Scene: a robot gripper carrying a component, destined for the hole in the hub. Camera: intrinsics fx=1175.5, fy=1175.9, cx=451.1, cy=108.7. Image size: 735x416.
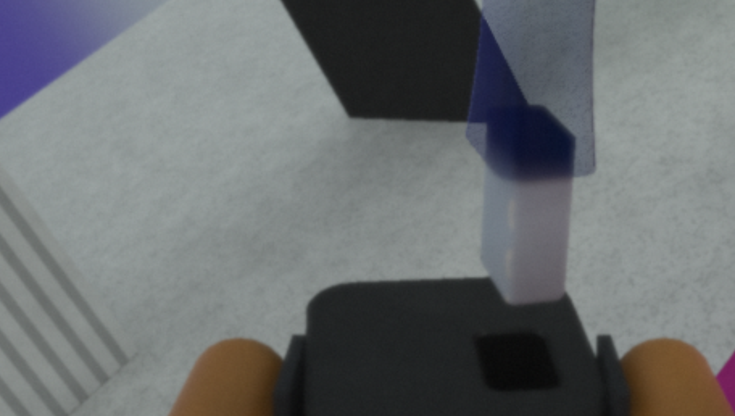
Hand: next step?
Turn the component 9° clockwise, as seen from its back end. Then push it straight in.
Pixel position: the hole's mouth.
(517, 358)
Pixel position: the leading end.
(521, 279)
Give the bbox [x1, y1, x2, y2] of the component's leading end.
[480, 255, 564, 305]
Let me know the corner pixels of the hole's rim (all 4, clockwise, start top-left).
(474, 331), (542, 328), (563, 386), (489, 390)
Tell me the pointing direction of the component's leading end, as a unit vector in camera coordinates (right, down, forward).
[-0.03, 0.94, 0.34]
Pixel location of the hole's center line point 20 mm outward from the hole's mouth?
(523, 185)
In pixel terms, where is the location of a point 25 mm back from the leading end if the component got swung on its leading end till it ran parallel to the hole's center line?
(529, 48)
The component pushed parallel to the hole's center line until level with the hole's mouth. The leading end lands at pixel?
(518, 358)
